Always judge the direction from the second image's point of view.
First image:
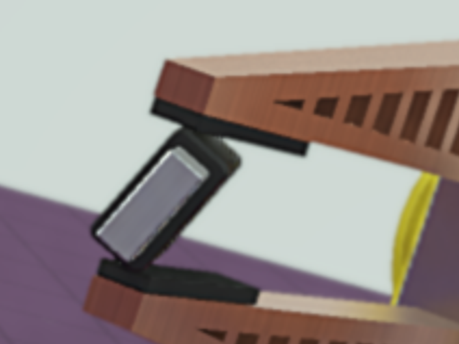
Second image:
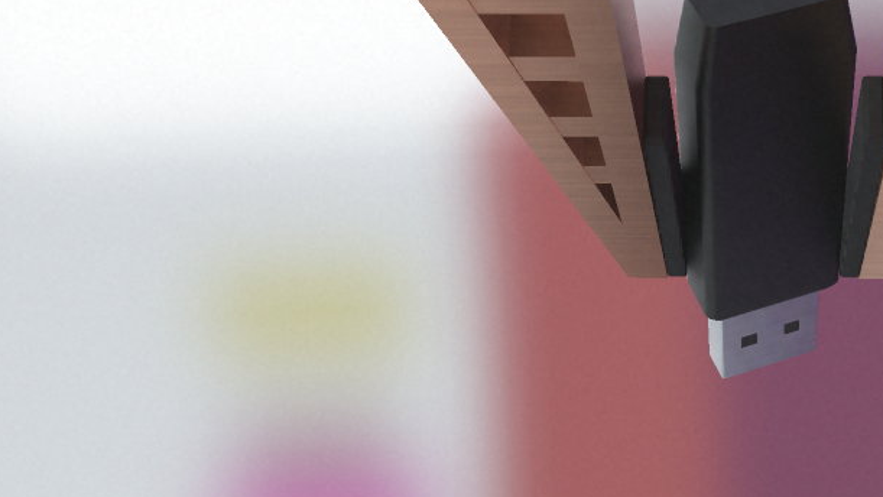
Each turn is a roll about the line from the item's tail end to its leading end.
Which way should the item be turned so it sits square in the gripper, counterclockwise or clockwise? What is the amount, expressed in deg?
Clockwise, 23°
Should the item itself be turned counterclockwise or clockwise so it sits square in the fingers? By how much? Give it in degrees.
Clockwise, 23°
